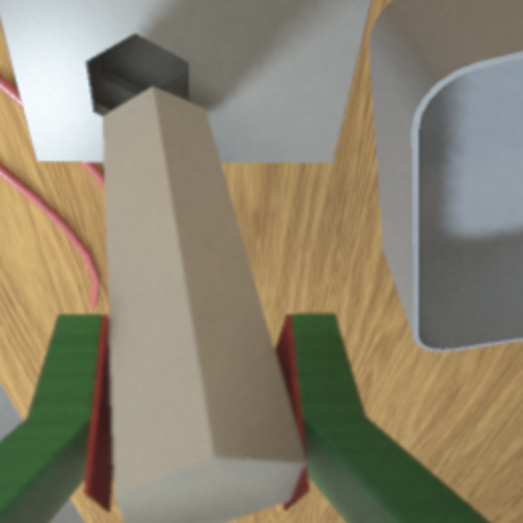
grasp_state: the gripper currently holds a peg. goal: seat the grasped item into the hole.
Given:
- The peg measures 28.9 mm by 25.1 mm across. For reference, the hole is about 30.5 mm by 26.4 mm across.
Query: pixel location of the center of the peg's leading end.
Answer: (156, 137)

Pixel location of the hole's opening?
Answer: (139, 88)

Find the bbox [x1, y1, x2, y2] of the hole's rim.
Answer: [86, 36, 189, 133]

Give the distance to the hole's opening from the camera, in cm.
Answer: 14.3 cm

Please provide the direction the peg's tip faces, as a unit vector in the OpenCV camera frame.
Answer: [-0.16, -0.70, 0.70]

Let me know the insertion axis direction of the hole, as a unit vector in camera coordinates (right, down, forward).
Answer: [-0.02, -0.70, 0.72]

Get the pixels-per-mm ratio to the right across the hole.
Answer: 3.8

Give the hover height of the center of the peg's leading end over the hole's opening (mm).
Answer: 14.2 mm

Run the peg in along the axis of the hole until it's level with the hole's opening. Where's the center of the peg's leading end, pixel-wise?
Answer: (159, 106)

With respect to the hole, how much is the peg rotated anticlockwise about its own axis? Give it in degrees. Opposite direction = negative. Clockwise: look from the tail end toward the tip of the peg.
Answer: 0

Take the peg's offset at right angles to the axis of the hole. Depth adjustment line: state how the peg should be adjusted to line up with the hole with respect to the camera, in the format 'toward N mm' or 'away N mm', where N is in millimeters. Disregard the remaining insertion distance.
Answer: toward 4.7 mm

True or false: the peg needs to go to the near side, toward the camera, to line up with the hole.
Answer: True

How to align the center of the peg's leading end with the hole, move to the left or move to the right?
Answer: Left

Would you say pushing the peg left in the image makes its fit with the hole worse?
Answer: No

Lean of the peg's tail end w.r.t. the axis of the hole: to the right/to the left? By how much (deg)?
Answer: Right, 8°

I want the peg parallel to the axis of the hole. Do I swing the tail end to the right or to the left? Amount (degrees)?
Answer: Left, 8°

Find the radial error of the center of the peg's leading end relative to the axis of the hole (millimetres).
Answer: 7.5 mm
